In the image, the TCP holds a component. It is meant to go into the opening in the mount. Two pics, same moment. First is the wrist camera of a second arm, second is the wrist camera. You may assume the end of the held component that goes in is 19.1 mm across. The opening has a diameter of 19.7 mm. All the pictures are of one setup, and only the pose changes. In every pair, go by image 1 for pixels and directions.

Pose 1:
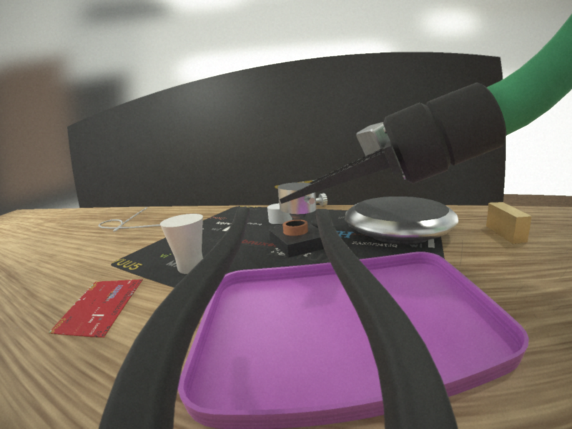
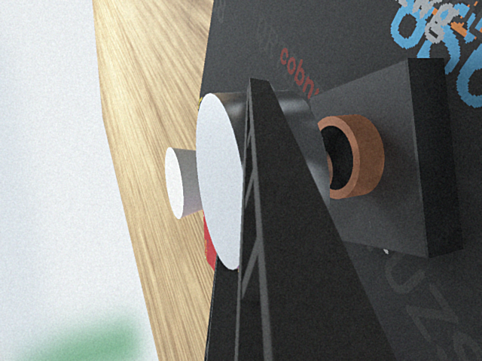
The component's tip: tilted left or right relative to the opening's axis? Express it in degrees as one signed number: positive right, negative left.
0

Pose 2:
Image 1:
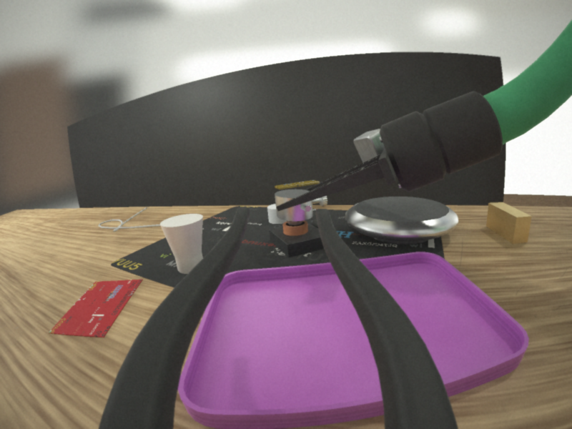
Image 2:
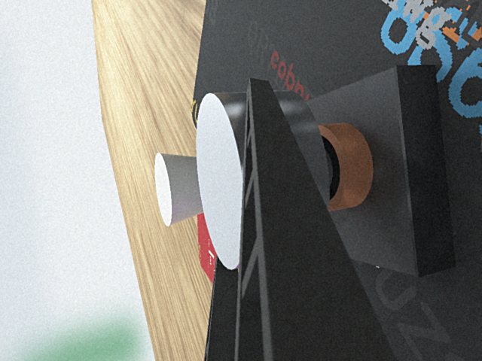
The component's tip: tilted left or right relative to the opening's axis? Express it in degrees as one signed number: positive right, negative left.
0
